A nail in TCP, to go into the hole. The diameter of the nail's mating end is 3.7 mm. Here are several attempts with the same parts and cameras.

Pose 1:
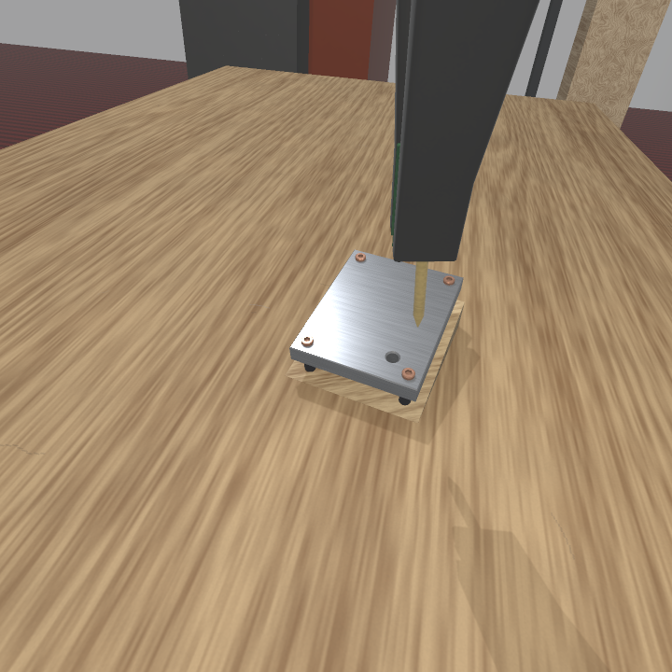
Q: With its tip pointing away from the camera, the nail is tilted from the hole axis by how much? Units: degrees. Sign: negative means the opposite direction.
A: -3.9
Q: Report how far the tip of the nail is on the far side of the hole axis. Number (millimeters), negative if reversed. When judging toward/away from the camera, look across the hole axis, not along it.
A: -6
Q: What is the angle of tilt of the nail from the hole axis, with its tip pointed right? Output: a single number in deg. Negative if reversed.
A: 3.0
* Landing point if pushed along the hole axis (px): (411, 371)

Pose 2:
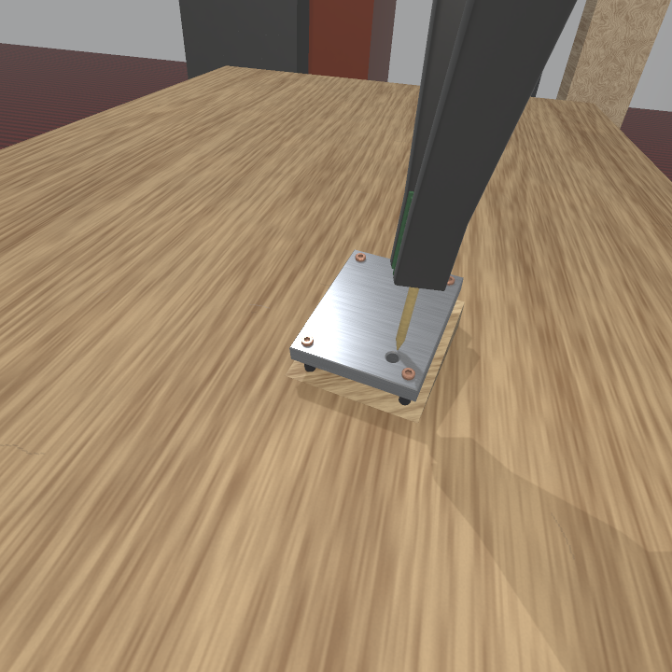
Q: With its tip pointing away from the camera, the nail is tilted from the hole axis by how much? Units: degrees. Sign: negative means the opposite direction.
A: -13.0
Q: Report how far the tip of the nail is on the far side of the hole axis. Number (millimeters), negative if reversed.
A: 4
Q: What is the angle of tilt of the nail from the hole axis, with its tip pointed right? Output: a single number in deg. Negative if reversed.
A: -7.5
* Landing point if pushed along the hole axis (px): (397, 350)

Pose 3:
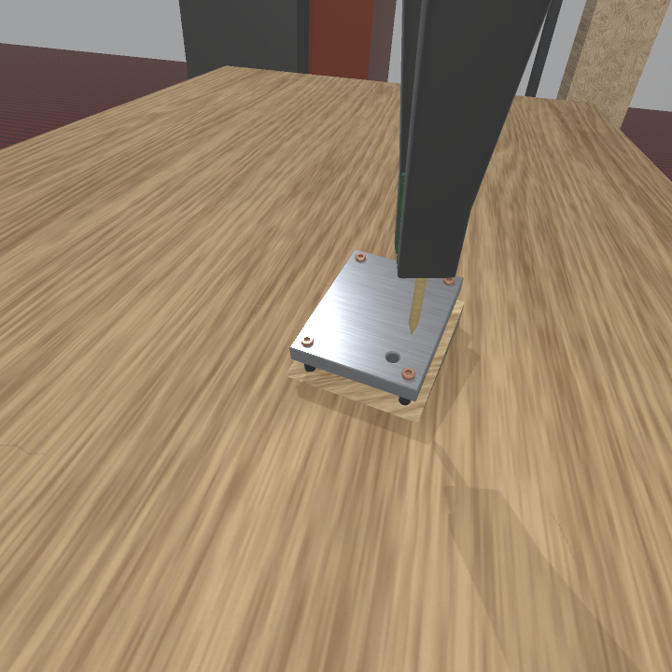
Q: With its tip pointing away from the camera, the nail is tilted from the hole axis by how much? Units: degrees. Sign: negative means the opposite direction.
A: -2.8
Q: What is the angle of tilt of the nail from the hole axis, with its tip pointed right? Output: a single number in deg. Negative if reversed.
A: -2.0
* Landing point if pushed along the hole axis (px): (408, 356)

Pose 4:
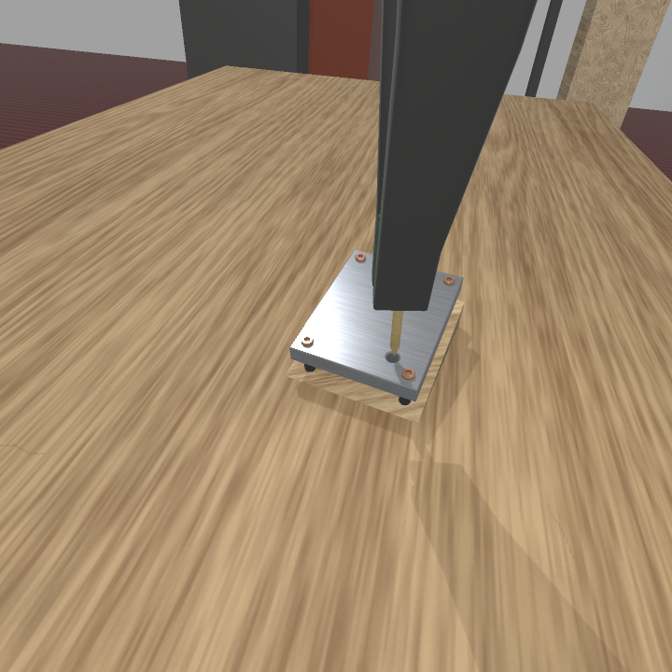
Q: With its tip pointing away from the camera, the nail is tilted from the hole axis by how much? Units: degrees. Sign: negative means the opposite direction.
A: -0.2
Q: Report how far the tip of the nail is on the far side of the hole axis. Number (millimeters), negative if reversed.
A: 0
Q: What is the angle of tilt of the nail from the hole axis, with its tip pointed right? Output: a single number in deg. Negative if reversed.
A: 0.1
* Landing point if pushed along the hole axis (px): (393, 357)

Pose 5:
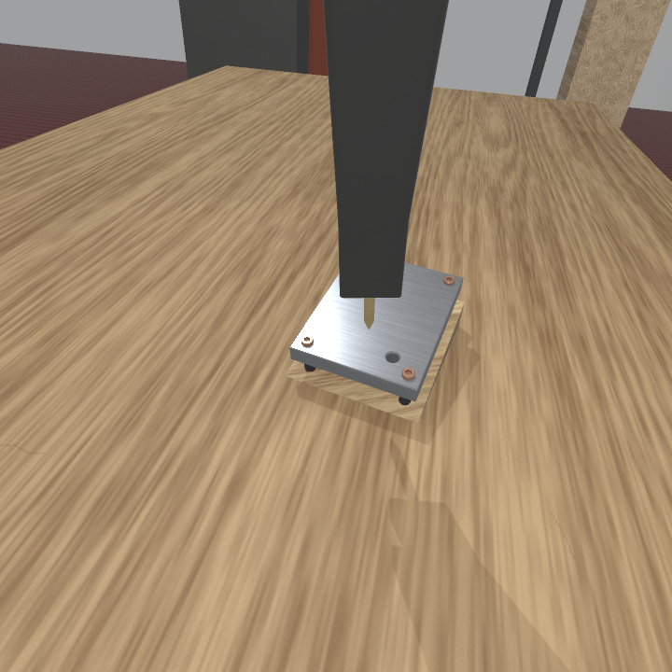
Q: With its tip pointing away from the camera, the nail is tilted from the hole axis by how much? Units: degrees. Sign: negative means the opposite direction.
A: 9.1
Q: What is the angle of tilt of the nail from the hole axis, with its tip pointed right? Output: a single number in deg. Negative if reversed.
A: -0.3
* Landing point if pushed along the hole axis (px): (367, 355)

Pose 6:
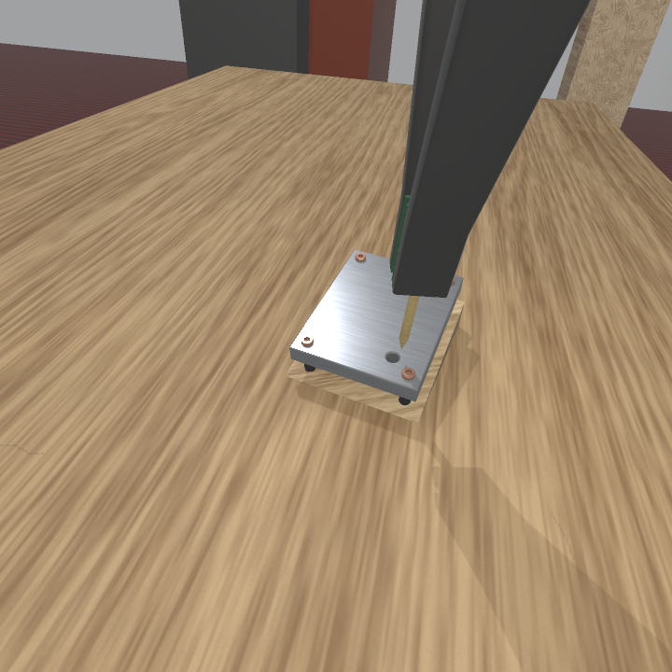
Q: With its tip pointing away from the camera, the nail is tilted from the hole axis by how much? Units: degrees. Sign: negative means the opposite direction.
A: -3.8
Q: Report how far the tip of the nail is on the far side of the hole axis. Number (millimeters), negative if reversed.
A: 1
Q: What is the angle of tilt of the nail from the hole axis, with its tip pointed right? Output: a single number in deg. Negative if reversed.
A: -5.2
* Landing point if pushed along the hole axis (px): (400, 356)
